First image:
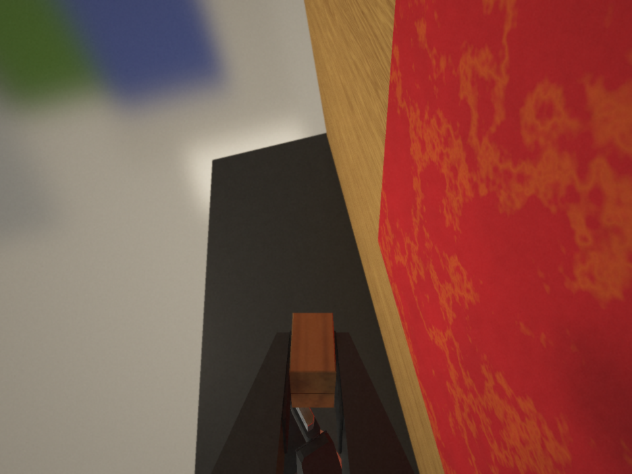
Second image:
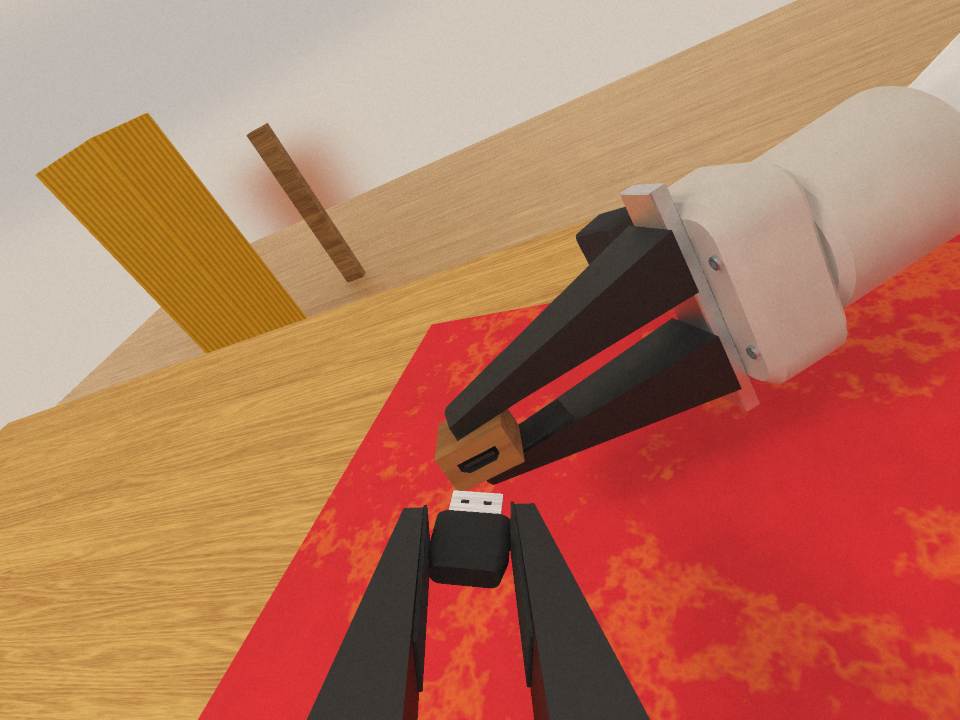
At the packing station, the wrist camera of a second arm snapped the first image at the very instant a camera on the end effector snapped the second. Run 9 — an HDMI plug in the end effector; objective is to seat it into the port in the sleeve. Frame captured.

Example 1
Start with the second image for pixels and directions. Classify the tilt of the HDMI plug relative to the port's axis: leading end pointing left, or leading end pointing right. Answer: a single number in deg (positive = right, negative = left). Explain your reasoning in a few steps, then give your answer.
Leading end at (478, 497)
20 mm back along its center line: (468, 554)
If it were straight, that would be at (479, 549)
The difference has a component of 11.3 px left
At about 4.04 px/mm, that's 11.3 / 4.04 = 2.8 mm
Its back end leans asin(2.8 / 20) = 8° that way, so its leading end points right
Final answer: +8
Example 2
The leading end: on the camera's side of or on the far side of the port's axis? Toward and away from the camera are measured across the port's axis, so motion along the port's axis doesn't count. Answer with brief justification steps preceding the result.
The second image: leading end at (478, 497), port at (479, 461)
The first image: leading end at (304, 408), port at (312, 376)
Let g be the gap along the axis, d the offset away from the second image's camera, and s the offset to the right in the second image
s ≈ -0.6 mm
In the second image it looks 10.1 mm out along the axis: 0.57 g + 0.82 d = 10.1
In the first image it looks 13.2 mm out along the axis: 0.51 g - 0.43 d + 0.75 s = 13.2
Solving: g = 23.4 mm, d = -4.0 mm
Final answer: camera's side
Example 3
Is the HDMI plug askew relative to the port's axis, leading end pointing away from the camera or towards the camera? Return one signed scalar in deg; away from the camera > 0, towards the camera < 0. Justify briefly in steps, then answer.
Leading end at (478, 497)
20 mm back along its center line: (468, 554)
If it were straight, that would be at (479, 549)
The difference has a component of 5.0 px away from the camera
At about 3.12 px/mm, that's 5.0 / 3.12 = 1.6 mm
Its back end leans asin(1.6 / 20) = 5° that way, so its leading end points towards the camera
Final answer: -5
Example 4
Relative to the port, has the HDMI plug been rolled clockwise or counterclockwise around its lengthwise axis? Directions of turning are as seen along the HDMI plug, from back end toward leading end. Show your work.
Across its leading end, its midline runs from (454, 495) to (503, 499)
Matched to the port, that would run from (457, 505) to (499, 489)
So it's rolled about 30° clockwise
Final answer: clockwise
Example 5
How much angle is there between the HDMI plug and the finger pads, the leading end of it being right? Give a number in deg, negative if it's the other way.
+9
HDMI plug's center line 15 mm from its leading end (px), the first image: (304, 418)
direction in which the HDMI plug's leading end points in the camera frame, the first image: [0.00, -0.69, -0.73]
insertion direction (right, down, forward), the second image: [-0.01, -0.39, 0.92]
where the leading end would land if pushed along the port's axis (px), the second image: (477, 450)
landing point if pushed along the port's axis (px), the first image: (303, 379)
